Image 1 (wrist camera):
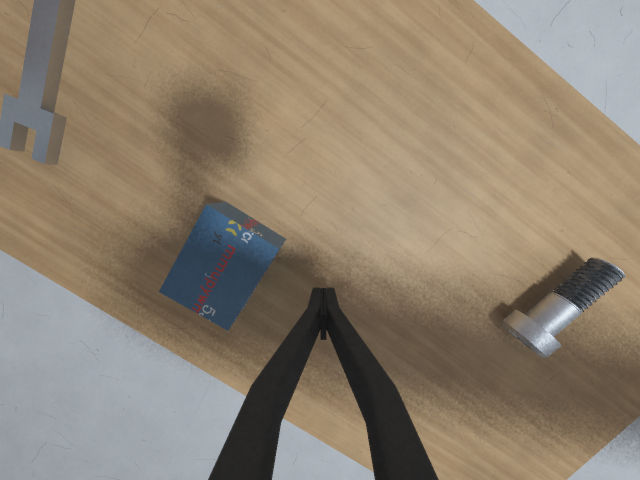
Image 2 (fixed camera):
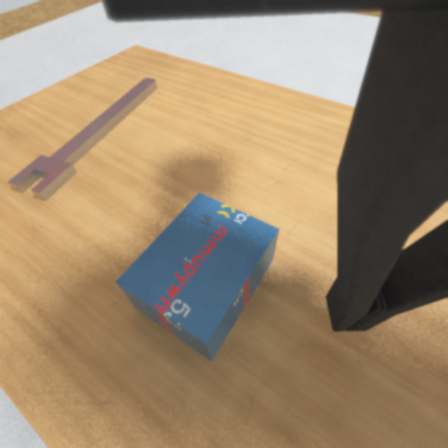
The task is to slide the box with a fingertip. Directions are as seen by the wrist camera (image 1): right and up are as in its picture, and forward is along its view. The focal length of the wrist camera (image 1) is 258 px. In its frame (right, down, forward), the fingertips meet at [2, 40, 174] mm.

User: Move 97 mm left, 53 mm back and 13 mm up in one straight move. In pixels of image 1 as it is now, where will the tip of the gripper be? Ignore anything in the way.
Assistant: [117, 296]

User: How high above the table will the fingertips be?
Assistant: 68 mm

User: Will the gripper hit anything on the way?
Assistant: No.

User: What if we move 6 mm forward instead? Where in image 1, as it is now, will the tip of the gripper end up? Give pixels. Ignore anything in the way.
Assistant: [323, 296]

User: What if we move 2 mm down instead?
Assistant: [323, 301]

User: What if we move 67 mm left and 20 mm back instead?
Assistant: [211, 306]

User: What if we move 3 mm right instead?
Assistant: [327, 298]

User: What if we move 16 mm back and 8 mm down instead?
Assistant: [323, 318]
